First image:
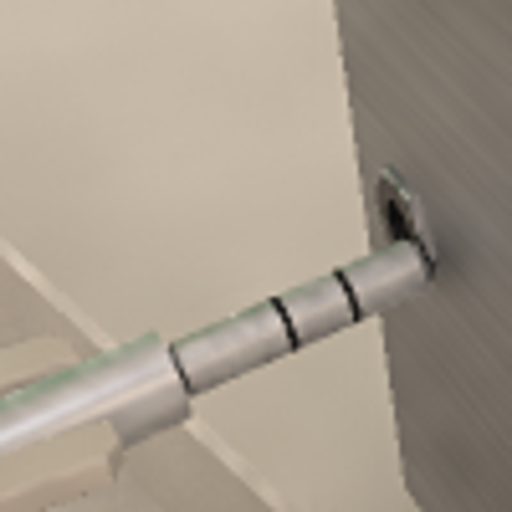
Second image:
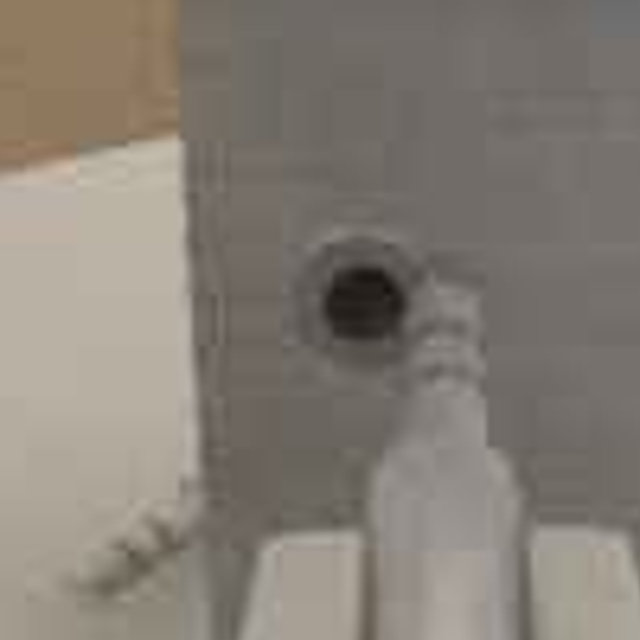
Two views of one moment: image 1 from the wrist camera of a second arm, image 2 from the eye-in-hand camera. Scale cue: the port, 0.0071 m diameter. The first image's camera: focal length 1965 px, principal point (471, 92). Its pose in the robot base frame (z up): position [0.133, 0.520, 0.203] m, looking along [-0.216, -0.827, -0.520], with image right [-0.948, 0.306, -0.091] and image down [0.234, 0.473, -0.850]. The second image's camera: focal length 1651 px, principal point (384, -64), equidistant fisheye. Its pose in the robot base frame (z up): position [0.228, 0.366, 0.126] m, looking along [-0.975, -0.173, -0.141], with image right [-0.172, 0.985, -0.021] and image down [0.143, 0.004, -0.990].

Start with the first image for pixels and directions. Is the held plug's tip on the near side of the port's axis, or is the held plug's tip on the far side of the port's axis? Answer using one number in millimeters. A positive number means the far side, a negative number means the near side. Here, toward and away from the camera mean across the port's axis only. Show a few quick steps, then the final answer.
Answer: The first image: tip at (421, 262), port at (399, 229)
The second image: tip at (441, 308), port at (364, 304)
Let g be the gap along the axis, d the offset away from the first image's camera, and s the offset downward in the first image
s ≈ 4.3 mm
In the first image it looks -1.1 mm out along the axis: 0.96 g + 0.28 d = -1.1
In the second image it looks 6.7 mm across the axis (right is positive): -0.71 d + 0.7 s = 6.7
Solving: g = 0.4 mm, d = -5.2 mm
Answer: -5.2
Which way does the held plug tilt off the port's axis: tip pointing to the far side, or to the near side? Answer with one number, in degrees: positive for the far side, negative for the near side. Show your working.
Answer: If it were straight, the held plug would be seen about 74° from end-on
It's seen about 77° from end-on
Its tail end leans 77 - 74 = 3° to the far side, so its tip points to the near side
Answer: -3
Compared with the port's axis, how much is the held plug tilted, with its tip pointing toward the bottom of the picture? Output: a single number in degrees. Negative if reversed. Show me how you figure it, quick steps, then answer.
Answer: Tip at (421, 262)
30 mm back along its center line: (172, 374)
If it were straight, that would be at (167, 354)
The difference has a component of 20.7 px toward the bottom of the picture
At about 9.4 px/mm, that's 20.7 / 9.4 = 2.2 mm
Its tail end leans asin(2.2 / 30) = 4° that way, so its tip points toward the top of the picture
Answer: -4
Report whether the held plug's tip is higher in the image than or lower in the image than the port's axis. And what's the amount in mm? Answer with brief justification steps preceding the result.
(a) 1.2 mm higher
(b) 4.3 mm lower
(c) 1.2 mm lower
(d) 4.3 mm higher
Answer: Tip at (421, 262), port at (399, 229)
Gap along the axis ≈ 0.3 mm
Pushed straight in, it lands at (424, 261)
Its miss has a component of 38.4 px toward the bottom of the picture
Scale that way ≈ 8.89 px/mm
Offset = 38.4 / 8.89 = 4.3 mm
Answer: b
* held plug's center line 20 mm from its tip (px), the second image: (443, 424)
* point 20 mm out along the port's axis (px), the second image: (353, 398)
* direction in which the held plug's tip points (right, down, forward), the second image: [0.02, -0.23, 0.97]
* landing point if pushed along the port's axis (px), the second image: (441, 307)
